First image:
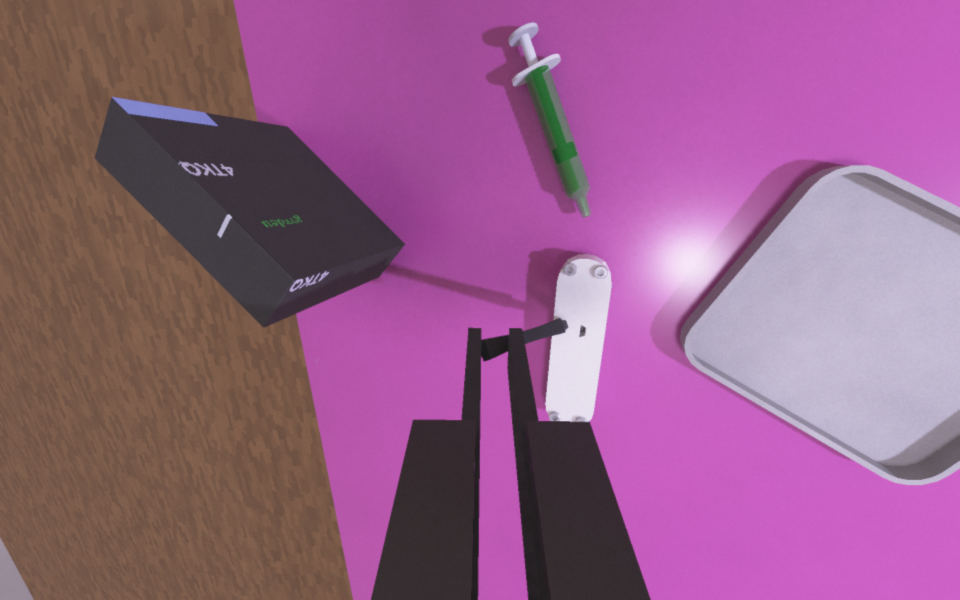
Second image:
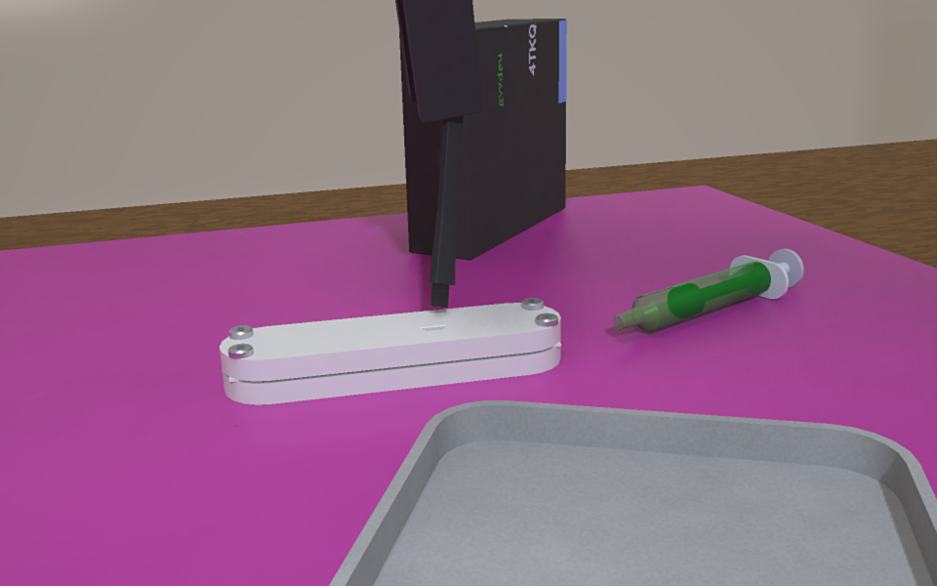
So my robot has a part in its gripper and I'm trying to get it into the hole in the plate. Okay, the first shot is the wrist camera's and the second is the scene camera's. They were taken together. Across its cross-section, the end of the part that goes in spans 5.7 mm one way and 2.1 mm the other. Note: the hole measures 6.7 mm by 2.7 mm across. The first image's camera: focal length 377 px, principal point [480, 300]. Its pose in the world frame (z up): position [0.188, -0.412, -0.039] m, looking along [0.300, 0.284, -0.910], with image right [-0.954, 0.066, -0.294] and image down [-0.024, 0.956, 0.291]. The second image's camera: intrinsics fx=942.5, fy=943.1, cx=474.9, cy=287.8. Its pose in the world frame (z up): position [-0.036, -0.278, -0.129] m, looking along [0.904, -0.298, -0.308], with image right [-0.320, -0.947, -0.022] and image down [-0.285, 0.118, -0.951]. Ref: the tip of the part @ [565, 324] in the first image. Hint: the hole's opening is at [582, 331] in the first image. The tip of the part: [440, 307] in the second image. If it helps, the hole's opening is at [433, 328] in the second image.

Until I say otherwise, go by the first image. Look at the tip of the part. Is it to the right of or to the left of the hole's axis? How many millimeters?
8.4 mm left

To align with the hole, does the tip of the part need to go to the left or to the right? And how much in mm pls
8.4 mm right

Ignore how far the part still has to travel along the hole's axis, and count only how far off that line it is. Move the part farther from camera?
Yes

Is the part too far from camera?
No

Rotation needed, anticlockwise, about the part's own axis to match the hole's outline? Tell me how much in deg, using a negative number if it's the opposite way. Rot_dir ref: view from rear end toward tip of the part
-30

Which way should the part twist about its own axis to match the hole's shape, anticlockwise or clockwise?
clockwise

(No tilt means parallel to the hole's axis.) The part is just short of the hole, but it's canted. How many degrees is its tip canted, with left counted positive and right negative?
-20°

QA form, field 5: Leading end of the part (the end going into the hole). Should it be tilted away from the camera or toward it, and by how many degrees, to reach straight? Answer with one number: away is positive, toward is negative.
-9°

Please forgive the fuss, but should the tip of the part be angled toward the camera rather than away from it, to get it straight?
Yes
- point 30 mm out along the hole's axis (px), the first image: [579, 357]
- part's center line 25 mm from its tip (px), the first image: [542, 331]
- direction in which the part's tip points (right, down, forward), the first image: [0.59, -0.08, 0.81]
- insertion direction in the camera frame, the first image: [0.29, -0.29, 0.91]
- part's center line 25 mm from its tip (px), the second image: [446, 217]
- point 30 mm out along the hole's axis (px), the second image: [429, 219]
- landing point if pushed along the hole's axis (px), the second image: [440, 317]
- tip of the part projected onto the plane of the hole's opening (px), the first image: [566, 322]

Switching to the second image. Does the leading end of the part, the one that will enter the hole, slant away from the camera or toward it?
toward

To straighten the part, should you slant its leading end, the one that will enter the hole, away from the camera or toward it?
away
